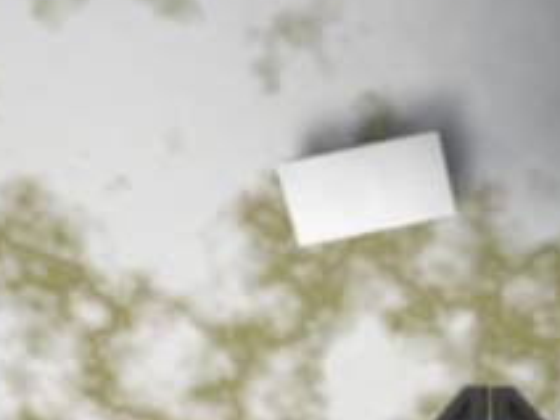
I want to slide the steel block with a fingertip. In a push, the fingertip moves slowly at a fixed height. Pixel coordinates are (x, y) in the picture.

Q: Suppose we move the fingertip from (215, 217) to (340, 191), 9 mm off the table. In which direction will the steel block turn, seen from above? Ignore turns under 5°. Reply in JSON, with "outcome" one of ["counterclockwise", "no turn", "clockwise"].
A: {"outcome": "no turn"}
